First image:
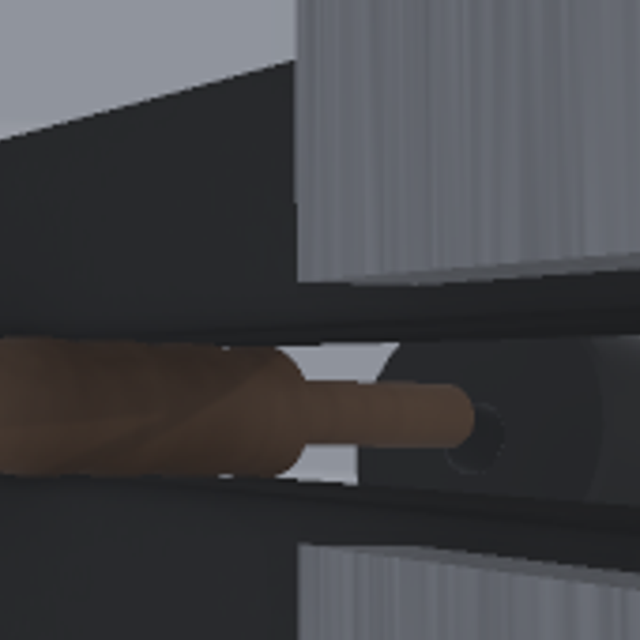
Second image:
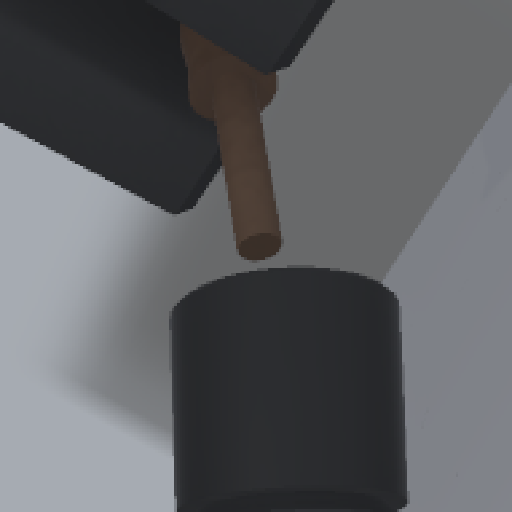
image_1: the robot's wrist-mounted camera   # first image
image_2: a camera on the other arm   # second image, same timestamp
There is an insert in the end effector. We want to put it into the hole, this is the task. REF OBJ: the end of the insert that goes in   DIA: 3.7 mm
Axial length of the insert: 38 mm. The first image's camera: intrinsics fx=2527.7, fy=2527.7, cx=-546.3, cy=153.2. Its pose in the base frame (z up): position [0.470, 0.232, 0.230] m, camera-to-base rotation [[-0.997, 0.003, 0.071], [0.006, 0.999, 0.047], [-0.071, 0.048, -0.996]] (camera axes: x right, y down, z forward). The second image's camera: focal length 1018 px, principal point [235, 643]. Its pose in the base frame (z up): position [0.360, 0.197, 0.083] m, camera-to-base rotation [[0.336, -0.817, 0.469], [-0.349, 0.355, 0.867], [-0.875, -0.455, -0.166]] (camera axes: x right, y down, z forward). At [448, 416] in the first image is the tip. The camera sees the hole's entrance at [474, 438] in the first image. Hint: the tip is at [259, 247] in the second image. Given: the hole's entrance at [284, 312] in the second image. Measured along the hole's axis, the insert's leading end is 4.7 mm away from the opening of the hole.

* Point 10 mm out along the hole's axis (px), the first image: [354, 397]
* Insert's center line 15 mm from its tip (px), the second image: [232, 86]
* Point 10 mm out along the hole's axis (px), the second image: [279, 188]
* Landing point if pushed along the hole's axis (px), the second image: [262, 307]
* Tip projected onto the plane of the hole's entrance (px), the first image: [505, 435]

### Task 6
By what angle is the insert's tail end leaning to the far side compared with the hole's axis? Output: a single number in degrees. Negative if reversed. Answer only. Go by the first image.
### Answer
-3

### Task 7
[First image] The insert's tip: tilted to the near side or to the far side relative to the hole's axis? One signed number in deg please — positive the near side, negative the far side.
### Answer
-3

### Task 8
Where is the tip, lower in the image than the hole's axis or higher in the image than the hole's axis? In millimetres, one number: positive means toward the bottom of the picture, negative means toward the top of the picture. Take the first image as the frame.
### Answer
-0.8

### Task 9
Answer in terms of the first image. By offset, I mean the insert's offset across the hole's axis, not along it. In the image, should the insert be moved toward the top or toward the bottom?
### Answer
Bottom

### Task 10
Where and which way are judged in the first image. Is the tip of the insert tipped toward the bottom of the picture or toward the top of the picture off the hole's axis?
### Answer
Up

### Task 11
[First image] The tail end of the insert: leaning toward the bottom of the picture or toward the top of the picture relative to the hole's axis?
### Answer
Down

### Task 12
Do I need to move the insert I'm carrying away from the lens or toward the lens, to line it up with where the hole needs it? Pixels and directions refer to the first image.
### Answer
I need to move it away from the lens.

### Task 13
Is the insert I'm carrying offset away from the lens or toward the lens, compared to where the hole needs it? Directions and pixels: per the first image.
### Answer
It's offset toward the lens.
